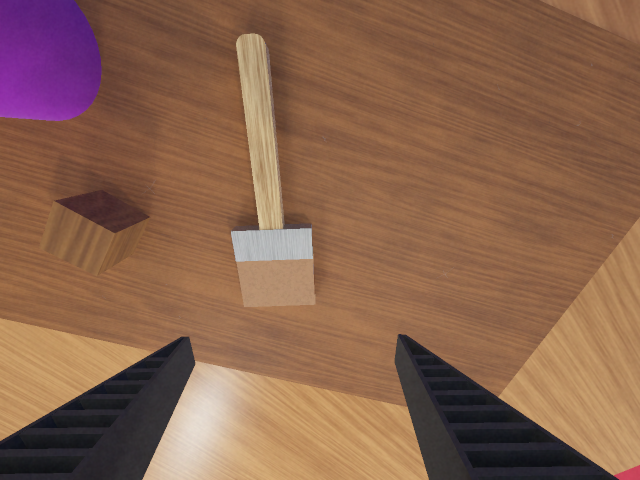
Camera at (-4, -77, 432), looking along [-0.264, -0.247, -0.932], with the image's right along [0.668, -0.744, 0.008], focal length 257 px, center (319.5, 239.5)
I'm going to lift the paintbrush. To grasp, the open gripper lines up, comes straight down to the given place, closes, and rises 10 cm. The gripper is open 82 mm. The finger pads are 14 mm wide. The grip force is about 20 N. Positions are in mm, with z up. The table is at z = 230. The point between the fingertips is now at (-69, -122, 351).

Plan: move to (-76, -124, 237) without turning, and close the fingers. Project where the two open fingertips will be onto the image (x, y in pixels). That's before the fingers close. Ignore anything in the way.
(252, 251) and (352, 250)

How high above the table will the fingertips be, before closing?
7 mm

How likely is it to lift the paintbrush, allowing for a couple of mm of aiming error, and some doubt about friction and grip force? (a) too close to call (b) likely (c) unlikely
c

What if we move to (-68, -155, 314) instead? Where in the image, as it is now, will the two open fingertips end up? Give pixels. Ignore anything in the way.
(274, 329) and (418, 328)

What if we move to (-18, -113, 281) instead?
(278, 202) and (416, 201)

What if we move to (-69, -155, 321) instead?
(269, 339) and (420, 337)

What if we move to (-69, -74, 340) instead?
(100, 266) and (307, 264)
